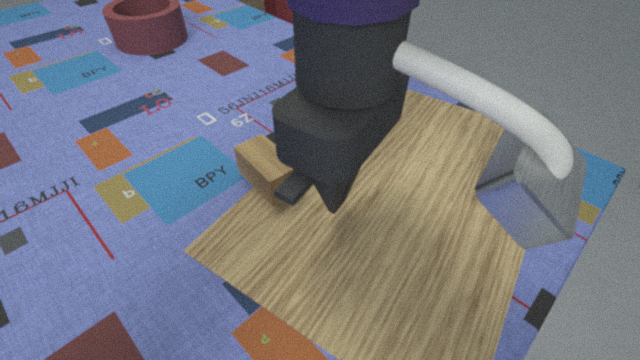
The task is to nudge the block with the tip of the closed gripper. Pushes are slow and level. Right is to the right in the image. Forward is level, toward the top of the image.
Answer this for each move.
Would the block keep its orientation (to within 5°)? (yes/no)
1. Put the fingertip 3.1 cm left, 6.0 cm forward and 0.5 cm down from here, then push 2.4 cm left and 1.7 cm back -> yes
